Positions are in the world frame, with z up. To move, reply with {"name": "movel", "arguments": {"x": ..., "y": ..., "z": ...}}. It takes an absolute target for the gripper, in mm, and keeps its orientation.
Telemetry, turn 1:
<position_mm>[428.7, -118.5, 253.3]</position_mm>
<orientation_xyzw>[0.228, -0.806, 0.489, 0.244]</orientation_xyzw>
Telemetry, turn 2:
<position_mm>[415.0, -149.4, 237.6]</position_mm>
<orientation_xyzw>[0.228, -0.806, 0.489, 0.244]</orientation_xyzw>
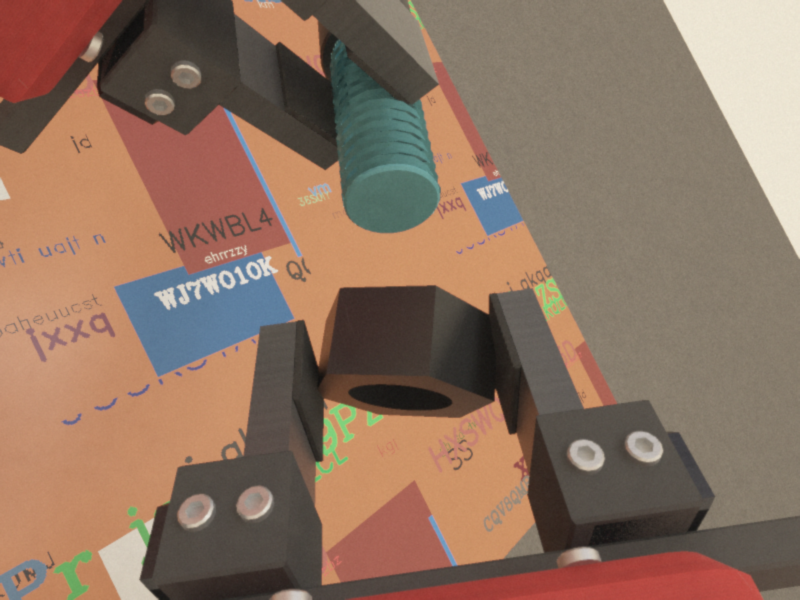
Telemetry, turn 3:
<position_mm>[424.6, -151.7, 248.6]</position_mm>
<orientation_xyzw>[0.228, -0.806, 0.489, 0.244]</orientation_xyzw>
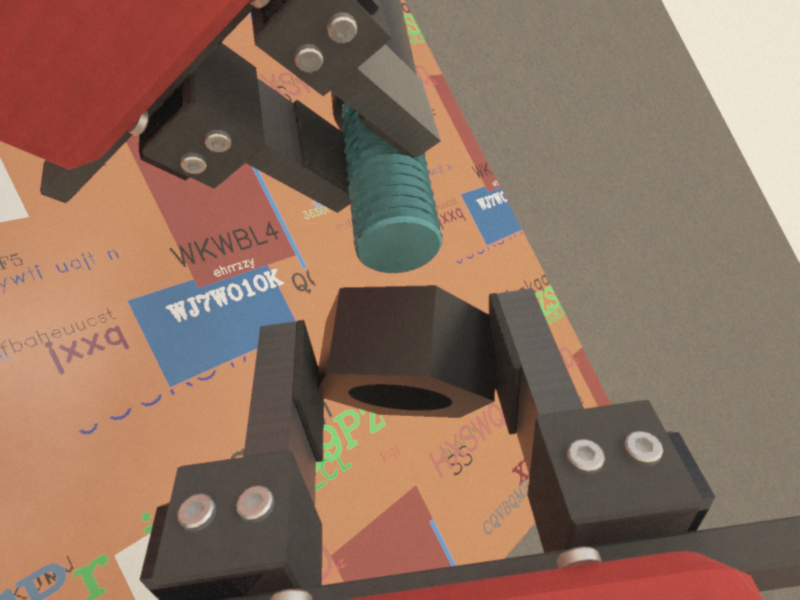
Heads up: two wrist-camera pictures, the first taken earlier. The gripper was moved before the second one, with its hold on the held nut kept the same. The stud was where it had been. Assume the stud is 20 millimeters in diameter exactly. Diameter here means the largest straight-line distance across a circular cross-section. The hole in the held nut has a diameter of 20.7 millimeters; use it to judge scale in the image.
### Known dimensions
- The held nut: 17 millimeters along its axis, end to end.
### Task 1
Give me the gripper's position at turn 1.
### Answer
[428.7, -118.5, 253.3]

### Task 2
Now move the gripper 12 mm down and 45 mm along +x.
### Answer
{"name": "movel", "arguments": {"x": 469.6, "y": -151.7, "z": 236.6}}
